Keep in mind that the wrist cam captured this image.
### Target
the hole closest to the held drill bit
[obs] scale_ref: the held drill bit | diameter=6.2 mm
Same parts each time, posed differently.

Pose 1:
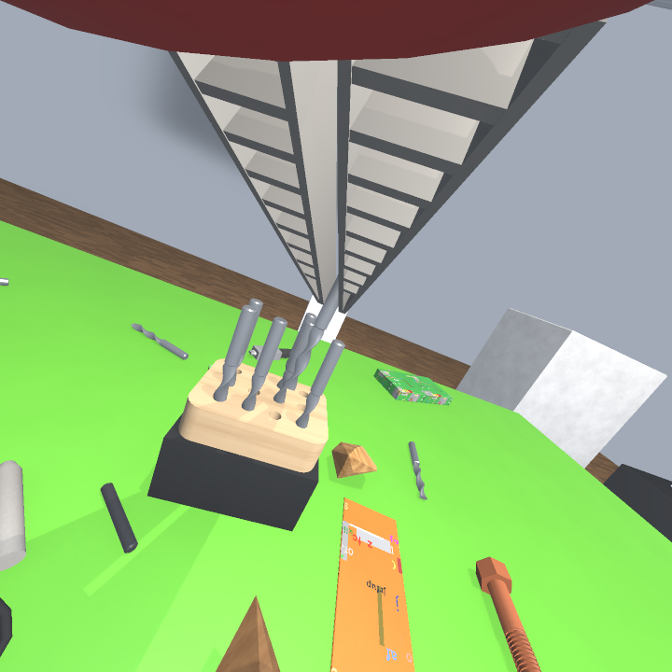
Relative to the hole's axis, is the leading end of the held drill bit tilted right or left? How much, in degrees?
Left, 3°
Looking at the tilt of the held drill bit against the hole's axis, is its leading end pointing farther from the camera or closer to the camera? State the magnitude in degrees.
Farther, 1°
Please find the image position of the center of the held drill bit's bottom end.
(289, 387)
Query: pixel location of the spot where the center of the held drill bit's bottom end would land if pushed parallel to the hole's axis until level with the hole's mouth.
(279, 411)

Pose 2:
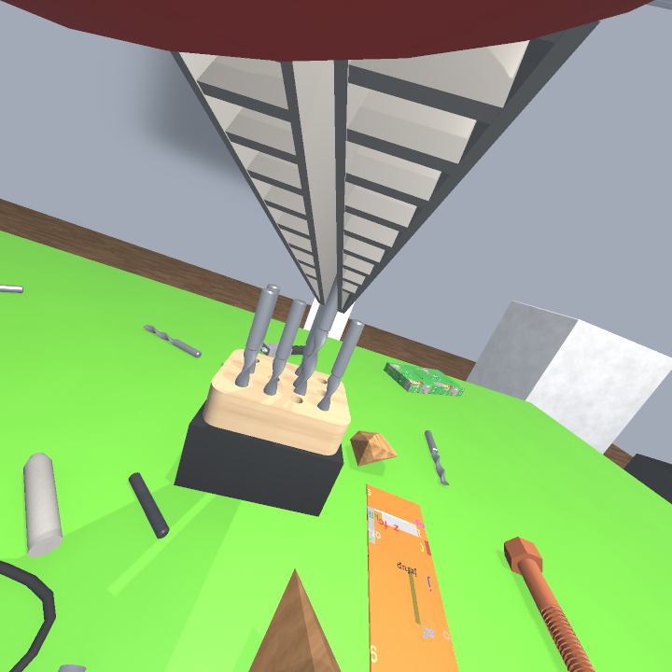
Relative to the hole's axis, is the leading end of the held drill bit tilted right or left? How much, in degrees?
0°
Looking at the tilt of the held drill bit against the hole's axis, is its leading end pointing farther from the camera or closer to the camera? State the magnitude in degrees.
0°
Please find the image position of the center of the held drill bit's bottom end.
(299, 393)
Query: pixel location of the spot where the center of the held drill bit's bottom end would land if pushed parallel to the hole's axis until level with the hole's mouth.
(296, 399)

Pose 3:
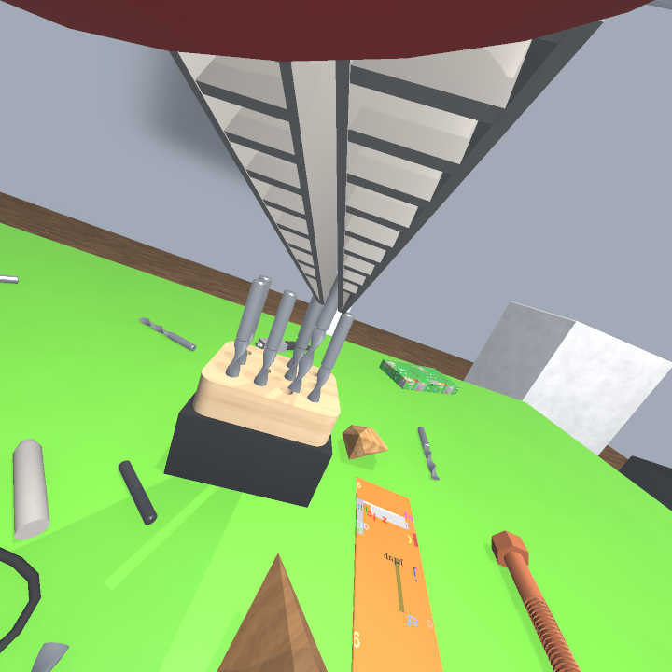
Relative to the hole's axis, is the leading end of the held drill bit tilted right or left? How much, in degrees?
Left, 2°
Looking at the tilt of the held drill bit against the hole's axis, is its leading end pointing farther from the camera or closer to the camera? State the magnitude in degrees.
Farther, 1°
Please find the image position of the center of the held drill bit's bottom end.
(293, 390)
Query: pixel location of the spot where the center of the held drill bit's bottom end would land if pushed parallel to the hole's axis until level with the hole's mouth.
(292, 393)

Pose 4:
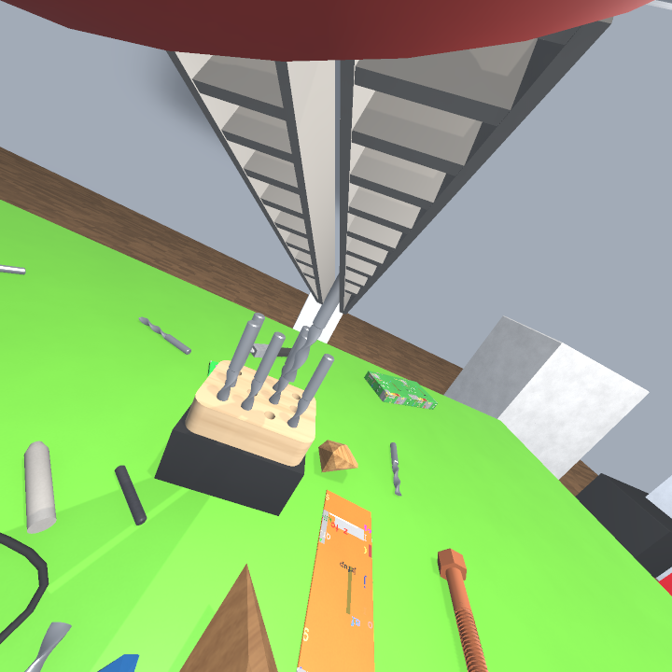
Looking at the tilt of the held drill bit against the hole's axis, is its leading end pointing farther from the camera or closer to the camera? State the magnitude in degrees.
Farther, 8°
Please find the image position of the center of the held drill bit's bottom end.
(288, 379)
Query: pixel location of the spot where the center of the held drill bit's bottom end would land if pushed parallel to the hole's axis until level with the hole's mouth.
(267, 419)
